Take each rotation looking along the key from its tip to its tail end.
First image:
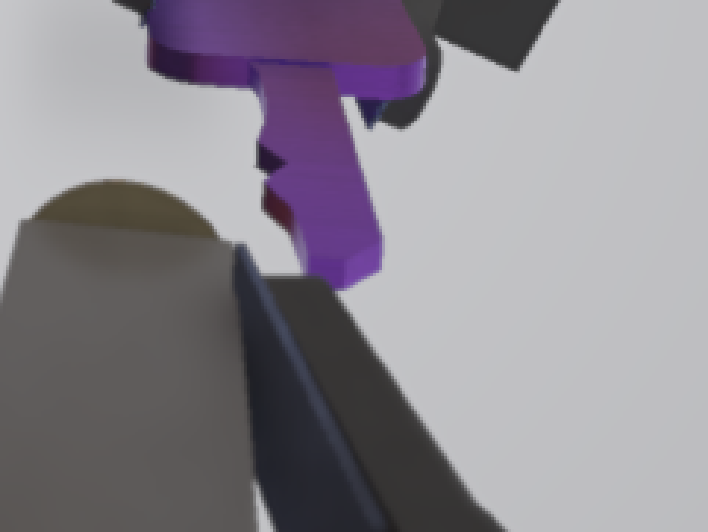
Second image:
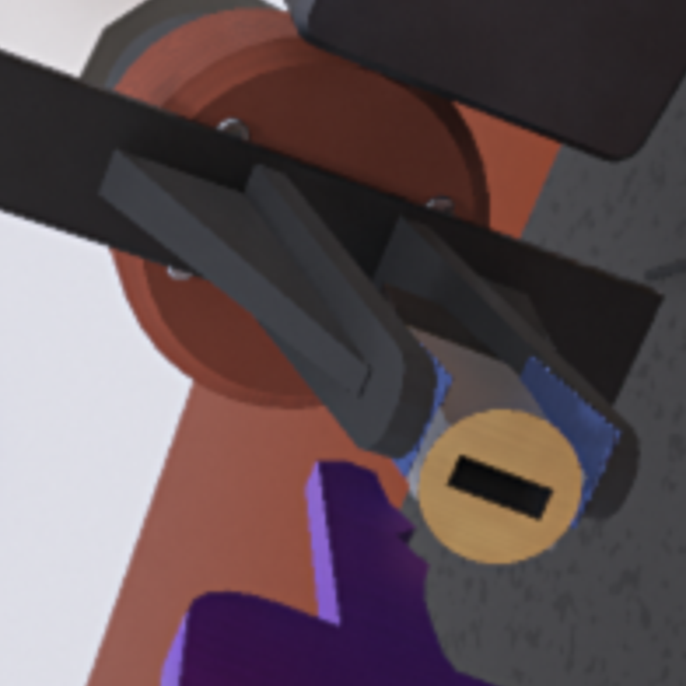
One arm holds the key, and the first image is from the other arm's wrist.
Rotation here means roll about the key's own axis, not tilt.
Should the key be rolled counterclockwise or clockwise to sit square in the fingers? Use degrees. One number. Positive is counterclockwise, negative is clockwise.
-22
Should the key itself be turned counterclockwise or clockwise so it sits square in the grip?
Clockwise
